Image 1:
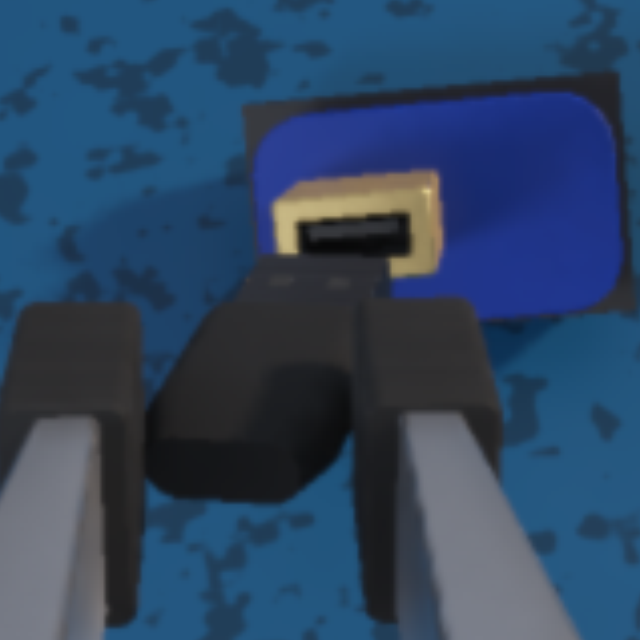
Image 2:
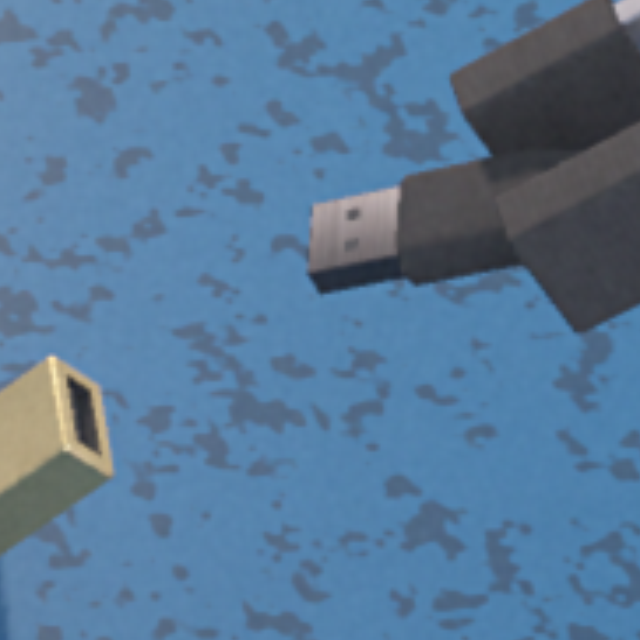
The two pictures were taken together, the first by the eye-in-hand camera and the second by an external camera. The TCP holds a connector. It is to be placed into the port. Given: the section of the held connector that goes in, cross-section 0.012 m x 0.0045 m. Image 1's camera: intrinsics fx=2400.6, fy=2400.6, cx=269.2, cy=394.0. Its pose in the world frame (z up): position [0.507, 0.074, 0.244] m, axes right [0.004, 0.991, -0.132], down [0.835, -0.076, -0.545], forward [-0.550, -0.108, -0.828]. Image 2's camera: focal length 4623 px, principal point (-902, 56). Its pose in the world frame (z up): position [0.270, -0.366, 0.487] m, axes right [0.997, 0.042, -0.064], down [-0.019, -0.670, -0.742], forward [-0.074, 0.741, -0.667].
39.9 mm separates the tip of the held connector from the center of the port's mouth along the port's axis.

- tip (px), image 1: (327, 276)
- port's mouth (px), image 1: (353, 238)
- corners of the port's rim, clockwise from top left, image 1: (294, 220), (409, 210), (413, 256), (298, 265)
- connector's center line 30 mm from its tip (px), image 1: (236, 443)
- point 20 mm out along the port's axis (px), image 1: (341, 256)
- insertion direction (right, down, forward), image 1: [0.10, -0.15, 0.98]
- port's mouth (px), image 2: (83, 415)
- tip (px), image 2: (315, 250)
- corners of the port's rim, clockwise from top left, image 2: (65, 372), (91, 389), (102, 457), (76, 441)
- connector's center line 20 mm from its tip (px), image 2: (470, 218)
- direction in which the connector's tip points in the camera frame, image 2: [-0.82, 0.22, 0.52]
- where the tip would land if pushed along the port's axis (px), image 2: (82, 414)
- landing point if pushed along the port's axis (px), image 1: (354, 236)
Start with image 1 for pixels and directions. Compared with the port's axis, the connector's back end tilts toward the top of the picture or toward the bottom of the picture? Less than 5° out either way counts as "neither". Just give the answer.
down
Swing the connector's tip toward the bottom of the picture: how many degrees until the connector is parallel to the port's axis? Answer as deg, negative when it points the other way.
20.5
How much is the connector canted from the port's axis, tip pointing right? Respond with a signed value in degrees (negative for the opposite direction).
10.0
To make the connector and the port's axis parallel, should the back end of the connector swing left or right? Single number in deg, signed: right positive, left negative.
10.0
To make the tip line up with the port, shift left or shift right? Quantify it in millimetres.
0 mm
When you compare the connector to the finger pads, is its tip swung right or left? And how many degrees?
right, 16.0°
